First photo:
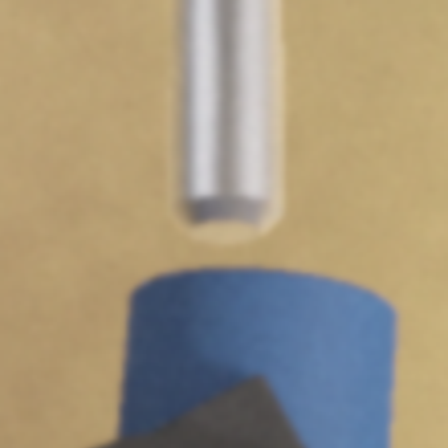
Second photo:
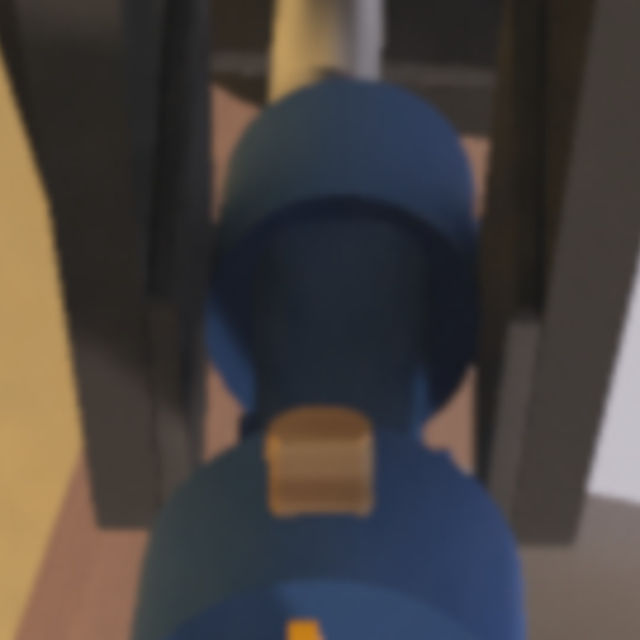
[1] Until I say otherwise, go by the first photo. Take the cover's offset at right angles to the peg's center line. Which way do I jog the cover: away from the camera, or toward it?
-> away

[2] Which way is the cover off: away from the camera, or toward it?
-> toward

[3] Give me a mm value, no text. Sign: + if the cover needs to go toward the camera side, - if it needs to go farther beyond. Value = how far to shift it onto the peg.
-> -1.8

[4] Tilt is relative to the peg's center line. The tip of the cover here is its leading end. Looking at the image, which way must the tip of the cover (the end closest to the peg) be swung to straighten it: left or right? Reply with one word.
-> left

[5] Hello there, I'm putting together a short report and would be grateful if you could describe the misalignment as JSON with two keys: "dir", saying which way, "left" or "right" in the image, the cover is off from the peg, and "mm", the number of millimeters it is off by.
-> {"dir": "right", "mm": 2.1}

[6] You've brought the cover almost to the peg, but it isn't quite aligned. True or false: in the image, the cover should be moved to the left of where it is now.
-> True

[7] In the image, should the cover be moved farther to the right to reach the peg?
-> No
